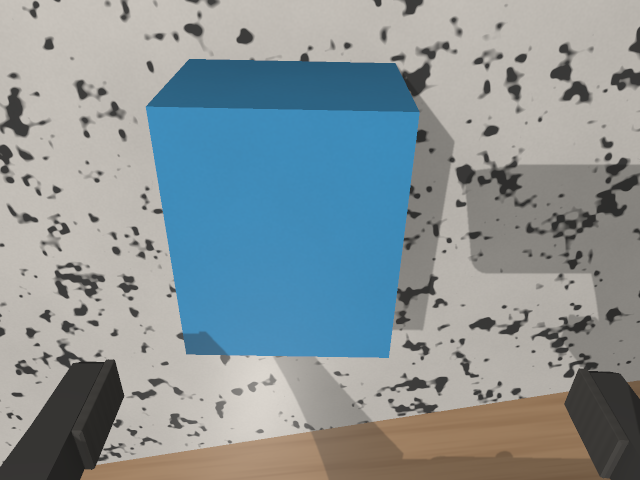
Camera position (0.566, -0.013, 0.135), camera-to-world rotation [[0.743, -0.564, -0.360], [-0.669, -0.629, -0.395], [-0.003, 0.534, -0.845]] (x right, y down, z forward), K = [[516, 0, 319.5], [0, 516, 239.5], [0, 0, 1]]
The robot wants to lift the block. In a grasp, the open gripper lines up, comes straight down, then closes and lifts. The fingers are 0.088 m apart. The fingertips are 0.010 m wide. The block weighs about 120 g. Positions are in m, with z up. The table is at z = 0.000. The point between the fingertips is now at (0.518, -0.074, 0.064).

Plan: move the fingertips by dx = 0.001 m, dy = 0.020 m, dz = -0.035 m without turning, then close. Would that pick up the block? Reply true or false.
true

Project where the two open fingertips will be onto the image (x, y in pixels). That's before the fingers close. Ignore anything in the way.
(102, 219) and (473, 227)

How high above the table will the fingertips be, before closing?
0.029 m
